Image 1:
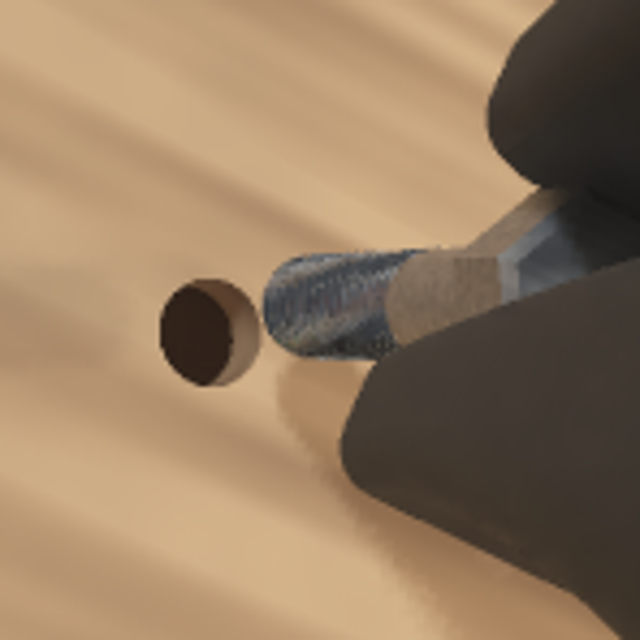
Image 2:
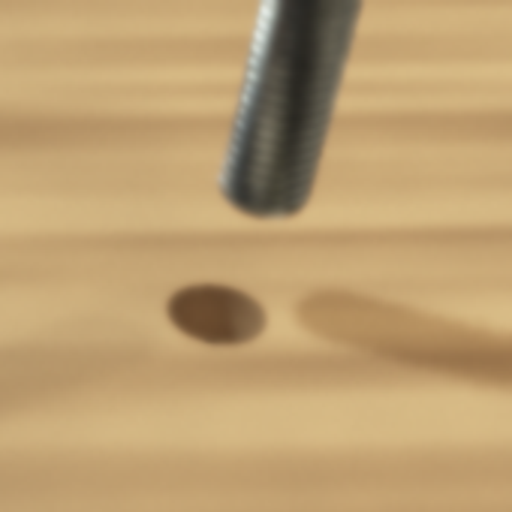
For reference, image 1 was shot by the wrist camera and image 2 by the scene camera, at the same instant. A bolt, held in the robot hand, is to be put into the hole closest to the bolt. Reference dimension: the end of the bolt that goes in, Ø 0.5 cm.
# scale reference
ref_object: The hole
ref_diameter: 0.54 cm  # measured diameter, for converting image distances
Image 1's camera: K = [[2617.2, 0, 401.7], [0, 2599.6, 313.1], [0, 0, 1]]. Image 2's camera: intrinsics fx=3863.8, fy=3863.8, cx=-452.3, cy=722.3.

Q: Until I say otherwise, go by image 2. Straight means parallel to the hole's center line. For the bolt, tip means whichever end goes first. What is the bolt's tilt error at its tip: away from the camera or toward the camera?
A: The tip is off by 5.0° away from the camera.
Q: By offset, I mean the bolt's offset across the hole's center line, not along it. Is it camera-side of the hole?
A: No.
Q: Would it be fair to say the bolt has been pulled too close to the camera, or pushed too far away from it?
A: pushed
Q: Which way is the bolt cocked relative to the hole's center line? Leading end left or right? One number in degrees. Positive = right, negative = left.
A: -1.8
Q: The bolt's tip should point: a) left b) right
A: b
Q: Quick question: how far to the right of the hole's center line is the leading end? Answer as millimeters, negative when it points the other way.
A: 1
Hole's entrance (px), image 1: [210, 332]
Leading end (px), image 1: [308, 306]
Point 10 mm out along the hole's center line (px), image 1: [292, 316]
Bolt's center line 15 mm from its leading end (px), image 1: [441, 306]
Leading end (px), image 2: [263, 191]
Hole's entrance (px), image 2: [216, 314]
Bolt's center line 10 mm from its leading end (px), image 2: [302, 41]
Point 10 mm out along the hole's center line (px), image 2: [249, 159]
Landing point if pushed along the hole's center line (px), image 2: [241, 295]
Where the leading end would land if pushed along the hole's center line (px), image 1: [252, 318]
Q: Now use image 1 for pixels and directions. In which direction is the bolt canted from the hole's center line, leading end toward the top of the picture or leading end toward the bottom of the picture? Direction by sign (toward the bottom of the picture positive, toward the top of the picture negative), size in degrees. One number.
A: -4.3
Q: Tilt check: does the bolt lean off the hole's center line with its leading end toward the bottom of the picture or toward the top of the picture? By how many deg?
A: Up, 4.3 degrees
